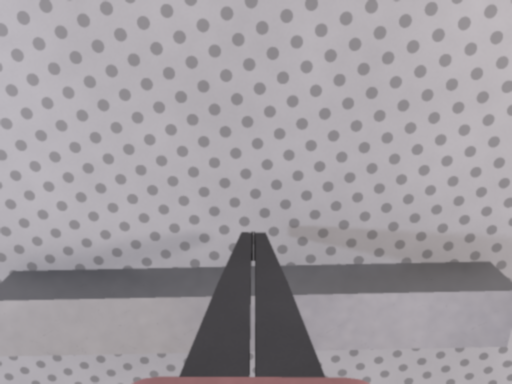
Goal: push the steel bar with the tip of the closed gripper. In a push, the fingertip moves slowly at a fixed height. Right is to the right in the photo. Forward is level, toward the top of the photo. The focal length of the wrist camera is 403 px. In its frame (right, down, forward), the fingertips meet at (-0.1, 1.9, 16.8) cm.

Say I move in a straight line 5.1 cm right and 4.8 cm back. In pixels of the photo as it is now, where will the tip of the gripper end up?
(366, 330)

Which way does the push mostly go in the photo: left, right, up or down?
right

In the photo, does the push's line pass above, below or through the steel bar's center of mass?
Above it

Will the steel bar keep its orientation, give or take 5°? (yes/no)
no

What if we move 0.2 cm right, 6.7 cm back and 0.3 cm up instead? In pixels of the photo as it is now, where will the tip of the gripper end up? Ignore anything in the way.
(258, 368)

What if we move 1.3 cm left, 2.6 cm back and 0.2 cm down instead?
(223, 287)

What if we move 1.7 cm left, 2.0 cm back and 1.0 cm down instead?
(215, 264)

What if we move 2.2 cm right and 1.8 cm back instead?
(304, 273)
